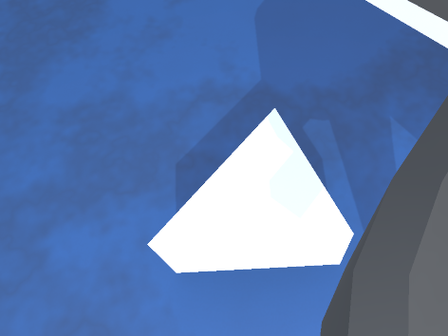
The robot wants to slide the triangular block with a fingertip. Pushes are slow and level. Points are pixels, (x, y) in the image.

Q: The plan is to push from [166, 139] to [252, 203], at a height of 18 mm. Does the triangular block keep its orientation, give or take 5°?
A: Yes.

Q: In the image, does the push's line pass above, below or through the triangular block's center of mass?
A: Through it

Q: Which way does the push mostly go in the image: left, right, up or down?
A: right
